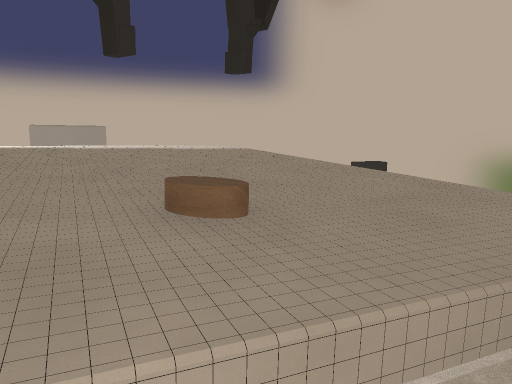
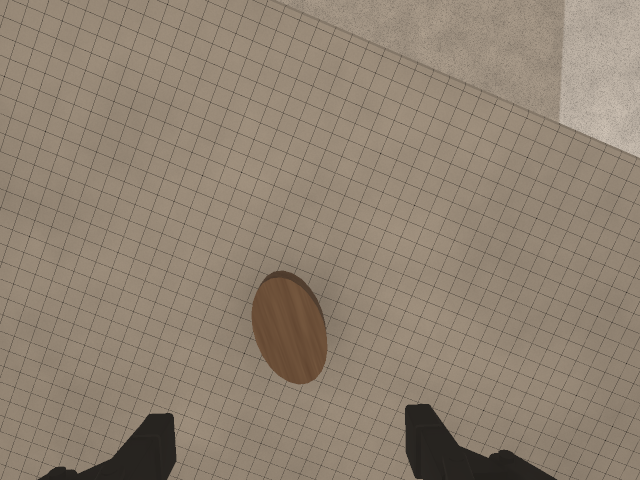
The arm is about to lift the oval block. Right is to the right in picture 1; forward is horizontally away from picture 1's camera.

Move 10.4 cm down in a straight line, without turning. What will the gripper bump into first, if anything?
The table
